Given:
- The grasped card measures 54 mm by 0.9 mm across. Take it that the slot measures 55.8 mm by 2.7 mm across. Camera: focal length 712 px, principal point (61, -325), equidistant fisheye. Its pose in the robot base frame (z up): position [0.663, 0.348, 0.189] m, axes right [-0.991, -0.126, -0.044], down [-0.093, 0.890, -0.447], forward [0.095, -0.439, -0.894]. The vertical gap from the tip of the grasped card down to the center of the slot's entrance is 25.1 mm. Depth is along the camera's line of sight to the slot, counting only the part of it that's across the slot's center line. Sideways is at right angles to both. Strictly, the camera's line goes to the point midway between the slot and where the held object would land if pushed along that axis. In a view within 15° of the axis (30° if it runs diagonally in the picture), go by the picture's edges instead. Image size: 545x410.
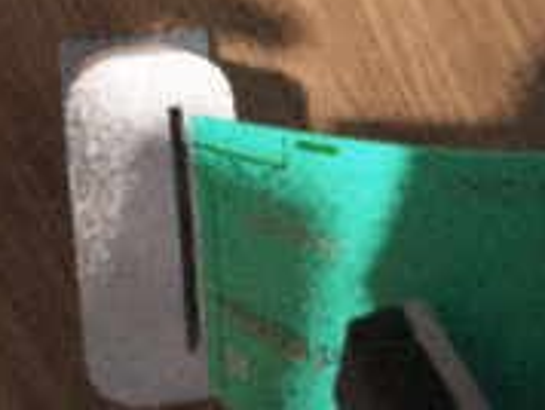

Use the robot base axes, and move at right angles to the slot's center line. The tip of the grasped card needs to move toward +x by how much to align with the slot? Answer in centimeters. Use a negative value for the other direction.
-0.08
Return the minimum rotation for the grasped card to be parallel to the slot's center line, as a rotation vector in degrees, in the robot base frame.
[-3, 21, 0]
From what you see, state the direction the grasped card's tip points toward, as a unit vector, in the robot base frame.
[0.35, 0.05, -0.93]
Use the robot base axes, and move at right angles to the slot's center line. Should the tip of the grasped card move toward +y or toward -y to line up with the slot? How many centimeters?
0.34 cm +y
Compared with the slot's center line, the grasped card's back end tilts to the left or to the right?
right
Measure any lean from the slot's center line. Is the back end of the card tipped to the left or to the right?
right
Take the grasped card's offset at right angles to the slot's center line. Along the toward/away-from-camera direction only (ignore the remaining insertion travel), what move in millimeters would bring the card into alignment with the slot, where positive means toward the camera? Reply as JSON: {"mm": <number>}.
{"mm": -3.4}
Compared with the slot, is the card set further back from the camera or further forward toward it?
Further forward
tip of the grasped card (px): (203, 263)
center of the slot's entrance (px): (186, 237)
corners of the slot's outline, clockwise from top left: (168, 108), (182, 106), (201, 351), (188, 353)
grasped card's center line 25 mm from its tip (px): (295, 308)
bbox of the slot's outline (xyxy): [168, 106, 201, 353]
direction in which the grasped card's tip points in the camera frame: [-0.32, 0.43, 0.85]
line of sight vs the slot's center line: 20 degrees
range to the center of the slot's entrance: 15.2 cm
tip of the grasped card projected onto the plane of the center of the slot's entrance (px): (184, 221)
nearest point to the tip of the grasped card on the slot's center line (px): (205, 281)
